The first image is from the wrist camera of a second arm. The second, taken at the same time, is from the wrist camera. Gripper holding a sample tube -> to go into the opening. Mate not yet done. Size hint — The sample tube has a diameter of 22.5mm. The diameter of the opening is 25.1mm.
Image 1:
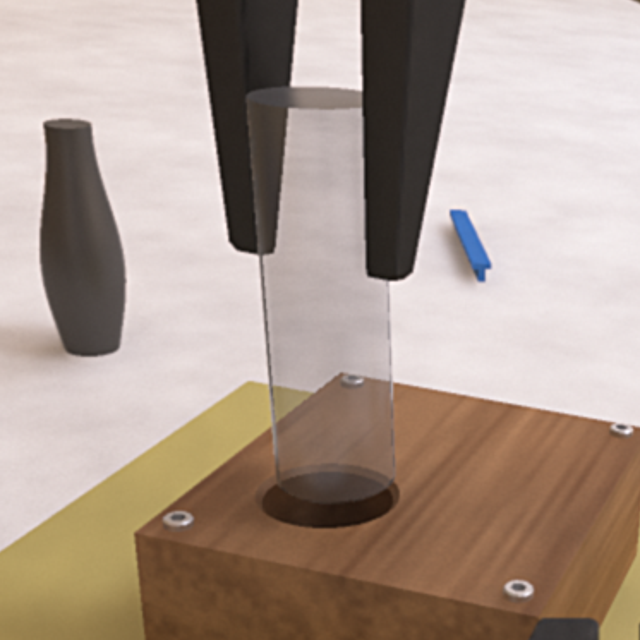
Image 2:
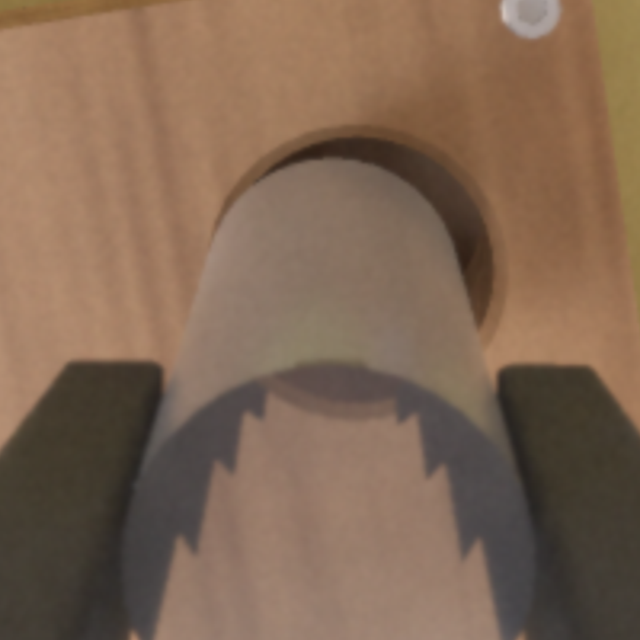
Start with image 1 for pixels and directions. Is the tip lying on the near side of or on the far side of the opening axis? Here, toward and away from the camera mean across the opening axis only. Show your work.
Image 1: tip at (336, 480), opening at (328, 494)
Image 2: tip at (332, 281), opening at (357, 274)
Let g be the gap along the axis, d the offset away from image 1's camera, and s the offset to the right in image 1
s ≈ 1.6 mm
In image 1 it looks 2.7 mm out along the axis: 0.89 g + 0.46 d = 2.7
In image 2 it looks -2.1 mm across the axis (right is positive): 0.68 d - 0.74 s = -2.1
Solving: g = 3.7 mm, d = -1.3 mm
So: Near side

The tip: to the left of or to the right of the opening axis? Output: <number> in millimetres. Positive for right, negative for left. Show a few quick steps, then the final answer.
Tip at (336, 480), opening at (328, 494)
Gap along the axis ≈ 3.8 mm
Pushed straight in, it lands at (337, 497)
Its miss has a component of 8.6 px right
Scale that way ≈ 5.27 px/mm
Offset = 8.6 / 5.27 = 1.6 mm
So: +1.6

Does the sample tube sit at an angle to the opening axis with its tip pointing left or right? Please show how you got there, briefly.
Tip at (336, 480)
50 mm back along its center line: (322, 225)
If it were straight, that would be at (331, 227)
The difference has a component of 8.8 px left
At about 5.85 px/mm, that's 8.8 / 5.85 = 1.5 mm
Its tail end leans asin(1.5 / 50) = 2° that way, so its tip points right
So: Right

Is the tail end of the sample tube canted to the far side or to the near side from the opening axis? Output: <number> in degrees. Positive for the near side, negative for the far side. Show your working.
If it were straight, the sample tube would be seen about 63° from end-on
It's seen about 64° from end-on
Its tail end leans 64 - 63 = 1° to the far side, so its tip points to the near side
So: -1
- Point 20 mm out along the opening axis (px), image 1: (326, 400)
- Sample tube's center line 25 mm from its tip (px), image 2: (331, 350)
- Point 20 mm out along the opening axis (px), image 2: (350, 326)
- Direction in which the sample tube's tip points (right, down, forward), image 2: [-0.03, -0.16, 0.99]
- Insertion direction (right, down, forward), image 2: [0.01, -0.16, 0.99]
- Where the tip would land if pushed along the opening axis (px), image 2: (333, 272)
